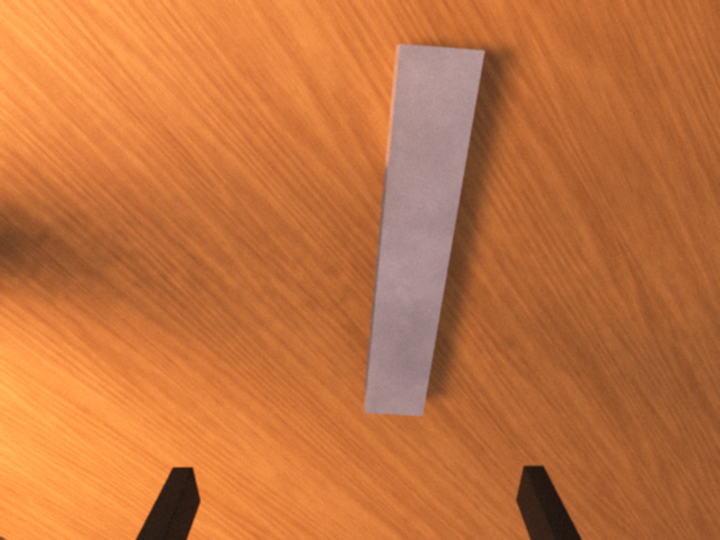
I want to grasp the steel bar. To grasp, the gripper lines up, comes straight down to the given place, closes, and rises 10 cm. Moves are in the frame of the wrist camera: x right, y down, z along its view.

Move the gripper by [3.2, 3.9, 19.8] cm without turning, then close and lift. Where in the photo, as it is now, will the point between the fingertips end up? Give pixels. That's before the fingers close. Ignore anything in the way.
[402, 404]

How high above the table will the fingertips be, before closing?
1.5 cm

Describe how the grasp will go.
It swings in the fingers, since they grip too far from its center of mass.

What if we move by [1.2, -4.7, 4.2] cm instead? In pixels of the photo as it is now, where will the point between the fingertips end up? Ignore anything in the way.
[390, 303]

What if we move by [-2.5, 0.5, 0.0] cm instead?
[268, 502]

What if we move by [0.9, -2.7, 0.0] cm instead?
[389, 385]

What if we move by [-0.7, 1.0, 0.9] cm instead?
[336, 503]
